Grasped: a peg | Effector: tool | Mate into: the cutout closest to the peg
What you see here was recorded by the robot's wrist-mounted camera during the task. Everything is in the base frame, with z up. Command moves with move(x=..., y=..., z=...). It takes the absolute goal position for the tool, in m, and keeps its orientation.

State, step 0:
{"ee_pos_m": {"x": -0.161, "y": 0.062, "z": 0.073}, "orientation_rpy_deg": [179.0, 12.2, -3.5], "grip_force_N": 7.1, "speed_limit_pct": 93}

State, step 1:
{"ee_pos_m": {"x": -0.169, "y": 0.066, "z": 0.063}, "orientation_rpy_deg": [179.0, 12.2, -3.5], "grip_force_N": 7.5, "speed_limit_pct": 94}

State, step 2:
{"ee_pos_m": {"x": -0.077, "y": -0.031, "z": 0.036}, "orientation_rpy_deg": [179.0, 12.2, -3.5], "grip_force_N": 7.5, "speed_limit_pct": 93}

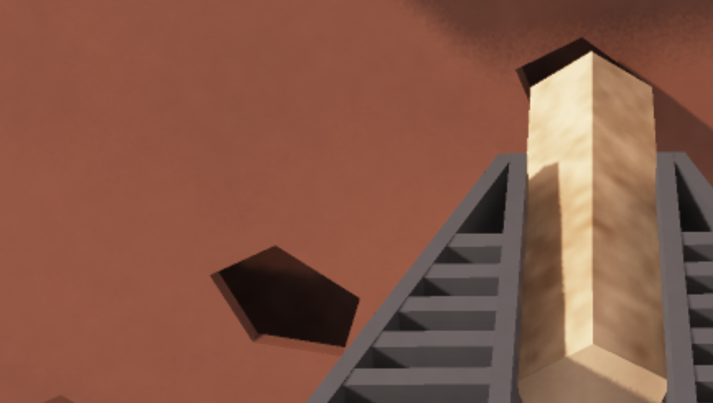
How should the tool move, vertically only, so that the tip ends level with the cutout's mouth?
move(x=-0.077, y=-0.031, z=0.033)

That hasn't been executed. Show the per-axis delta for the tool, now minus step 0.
{"x": 0.084, "y": -0.093, "z": -0.037}
